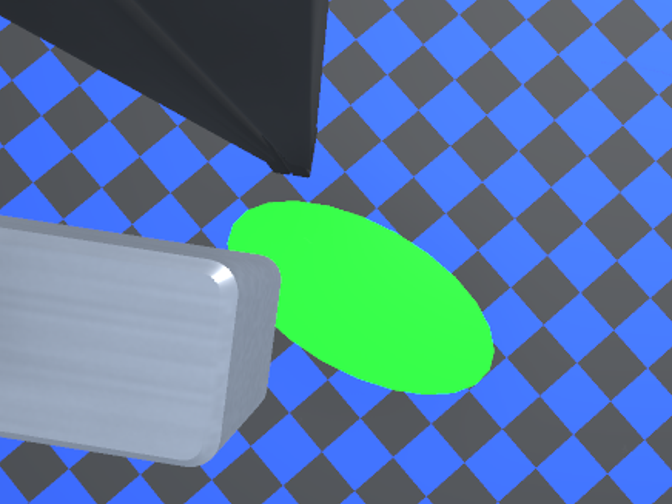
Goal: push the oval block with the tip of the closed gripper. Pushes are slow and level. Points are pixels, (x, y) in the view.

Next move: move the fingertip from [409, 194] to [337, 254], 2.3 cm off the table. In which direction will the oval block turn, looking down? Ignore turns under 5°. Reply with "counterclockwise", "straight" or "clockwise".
counterclockwise
